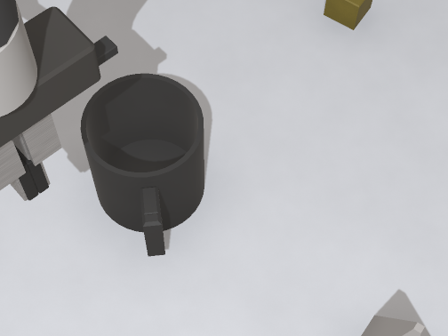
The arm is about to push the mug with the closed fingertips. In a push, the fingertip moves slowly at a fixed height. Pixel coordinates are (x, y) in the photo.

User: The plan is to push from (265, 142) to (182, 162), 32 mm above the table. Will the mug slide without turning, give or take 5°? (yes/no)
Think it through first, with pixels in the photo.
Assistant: In the photo, it goes mostly left.
The center of mass is at (148, 168).
The push's line passes through the center of mass.
Pushing left, through the center of mass, slides it with almost no turn.
Answer: yes
